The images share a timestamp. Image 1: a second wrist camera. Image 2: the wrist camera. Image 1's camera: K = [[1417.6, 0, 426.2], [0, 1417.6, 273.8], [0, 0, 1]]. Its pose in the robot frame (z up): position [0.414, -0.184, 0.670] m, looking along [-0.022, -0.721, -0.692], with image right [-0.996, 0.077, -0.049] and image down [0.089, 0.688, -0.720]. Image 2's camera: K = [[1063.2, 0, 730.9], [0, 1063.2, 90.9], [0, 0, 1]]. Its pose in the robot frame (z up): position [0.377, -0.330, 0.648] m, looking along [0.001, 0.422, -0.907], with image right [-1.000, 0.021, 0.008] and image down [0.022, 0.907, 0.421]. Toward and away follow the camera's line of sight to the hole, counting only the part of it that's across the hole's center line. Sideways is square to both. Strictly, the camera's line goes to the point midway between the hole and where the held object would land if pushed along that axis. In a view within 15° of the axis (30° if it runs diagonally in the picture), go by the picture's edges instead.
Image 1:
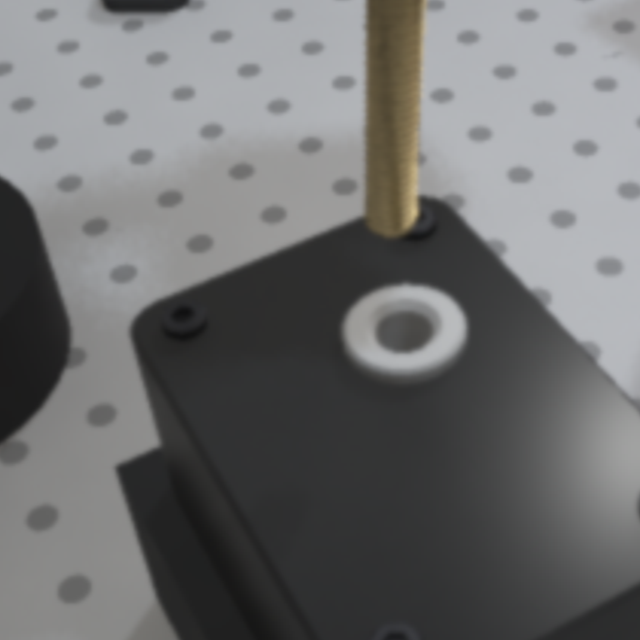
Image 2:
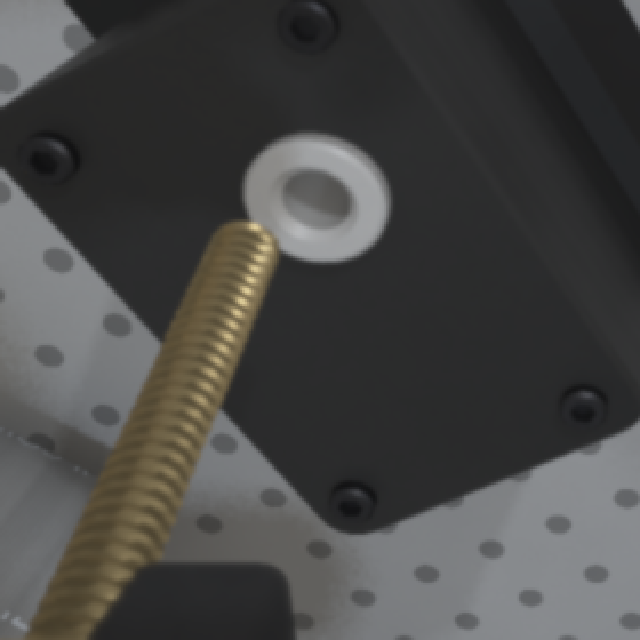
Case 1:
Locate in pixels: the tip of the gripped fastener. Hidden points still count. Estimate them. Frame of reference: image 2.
(247,243)
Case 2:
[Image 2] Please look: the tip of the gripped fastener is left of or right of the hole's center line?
Left
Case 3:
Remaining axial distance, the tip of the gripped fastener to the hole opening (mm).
11.3 mm
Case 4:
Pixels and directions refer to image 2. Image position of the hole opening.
(313,205)
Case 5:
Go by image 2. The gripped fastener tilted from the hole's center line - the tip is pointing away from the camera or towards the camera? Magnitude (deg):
4° towards
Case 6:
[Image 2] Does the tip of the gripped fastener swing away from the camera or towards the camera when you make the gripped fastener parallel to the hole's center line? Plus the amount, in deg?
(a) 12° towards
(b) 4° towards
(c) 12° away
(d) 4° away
d
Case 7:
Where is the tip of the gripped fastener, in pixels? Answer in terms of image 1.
(389,219)
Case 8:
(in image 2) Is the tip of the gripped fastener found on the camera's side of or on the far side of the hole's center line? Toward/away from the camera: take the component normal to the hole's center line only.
Camera's side
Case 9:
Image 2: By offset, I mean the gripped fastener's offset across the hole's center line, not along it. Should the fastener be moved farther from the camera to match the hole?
Yes
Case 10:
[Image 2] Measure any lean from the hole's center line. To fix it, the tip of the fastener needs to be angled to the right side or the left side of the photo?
It needs to be angled to the right side.
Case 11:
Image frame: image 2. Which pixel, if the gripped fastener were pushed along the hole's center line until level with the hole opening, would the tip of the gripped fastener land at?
(301,171)
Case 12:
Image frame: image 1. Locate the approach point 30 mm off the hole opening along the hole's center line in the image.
(382,80)
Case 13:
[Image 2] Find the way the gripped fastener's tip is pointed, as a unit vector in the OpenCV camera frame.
[-0.09, -0.55, 0.83]
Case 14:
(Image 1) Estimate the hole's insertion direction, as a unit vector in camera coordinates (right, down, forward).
[0.05, 0.72, 0.69]
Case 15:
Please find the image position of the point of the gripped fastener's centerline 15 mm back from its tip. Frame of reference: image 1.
(392,109)
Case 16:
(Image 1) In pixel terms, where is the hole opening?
(403,326)
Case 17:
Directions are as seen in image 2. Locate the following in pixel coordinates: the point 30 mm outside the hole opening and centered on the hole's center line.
(142,459)
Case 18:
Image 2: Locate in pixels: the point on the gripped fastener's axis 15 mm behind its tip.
(180,400)
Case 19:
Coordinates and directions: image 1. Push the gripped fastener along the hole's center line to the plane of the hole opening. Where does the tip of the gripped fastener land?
(397,302)
